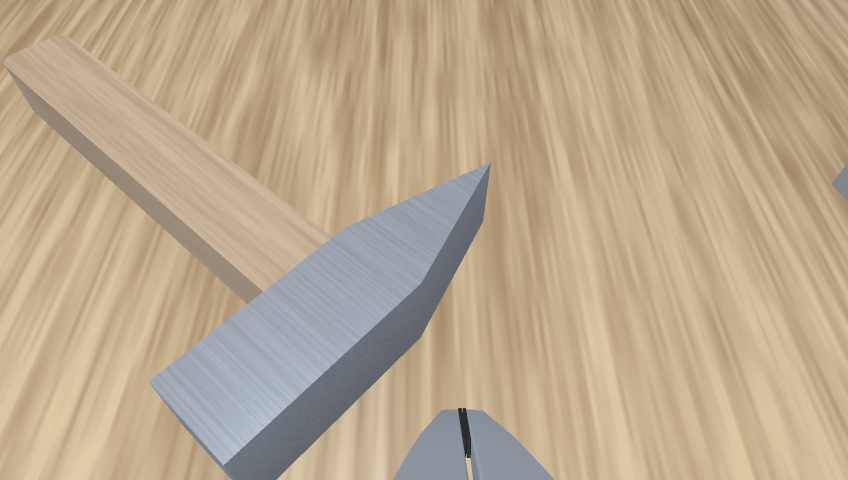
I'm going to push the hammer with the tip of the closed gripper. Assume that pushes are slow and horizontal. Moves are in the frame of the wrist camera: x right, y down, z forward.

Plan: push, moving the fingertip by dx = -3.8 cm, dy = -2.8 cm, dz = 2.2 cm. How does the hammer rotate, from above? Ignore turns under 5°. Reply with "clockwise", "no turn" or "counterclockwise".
no turn

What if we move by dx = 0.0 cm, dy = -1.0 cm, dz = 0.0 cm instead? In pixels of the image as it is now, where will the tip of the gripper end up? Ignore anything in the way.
[461, 377]

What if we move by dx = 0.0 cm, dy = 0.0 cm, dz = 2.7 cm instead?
[455, 388]

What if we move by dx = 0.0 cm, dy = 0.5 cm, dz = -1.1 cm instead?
[464, 450]

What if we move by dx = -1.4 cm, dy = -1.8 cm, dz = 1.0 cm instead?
[404, 335]

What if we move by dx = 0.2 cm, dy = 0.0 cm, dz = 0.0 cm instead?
[469, 416]

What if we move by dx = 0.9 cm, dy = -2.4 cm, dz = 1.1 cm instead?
[492, 313]

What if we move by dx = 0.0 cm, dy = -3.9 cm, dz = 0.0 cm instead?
[461, 258]
